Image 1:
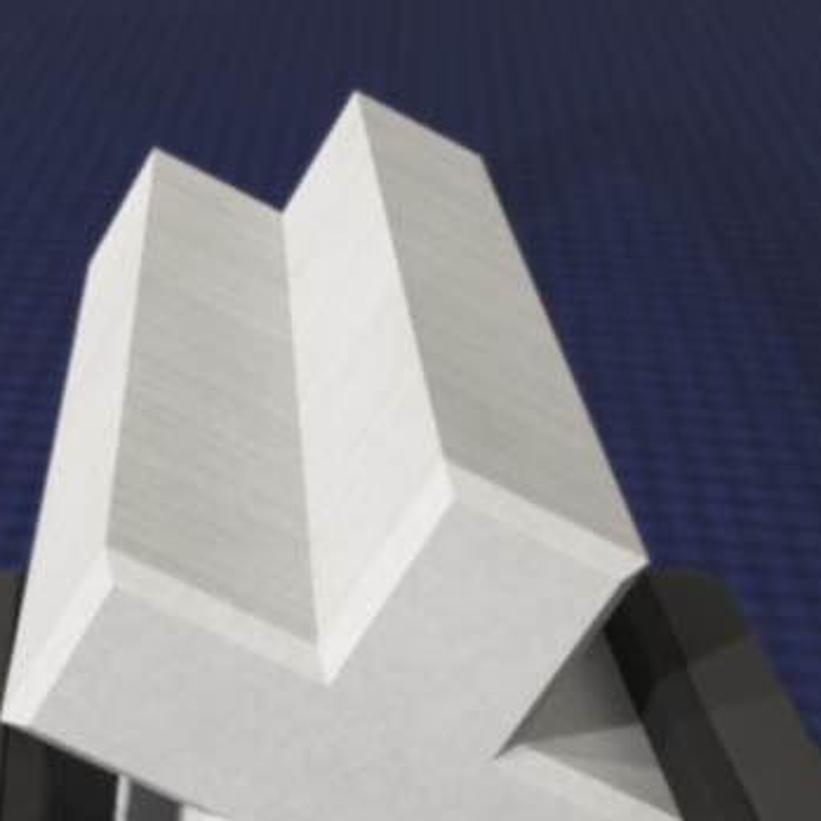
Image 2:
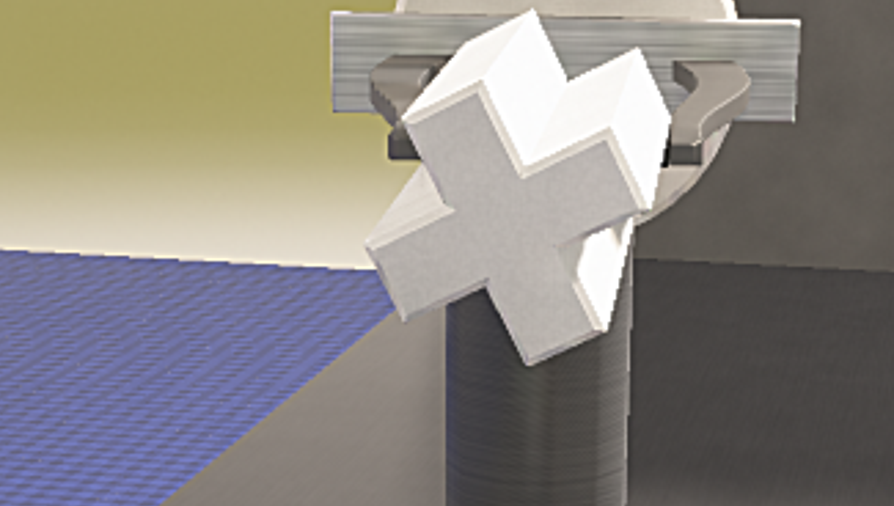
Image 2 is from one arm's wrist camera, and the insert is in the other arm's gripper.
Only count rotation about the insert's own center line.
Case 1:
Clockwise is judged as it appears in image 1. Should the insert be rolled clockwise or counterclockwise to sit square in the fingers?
Counterclockwise
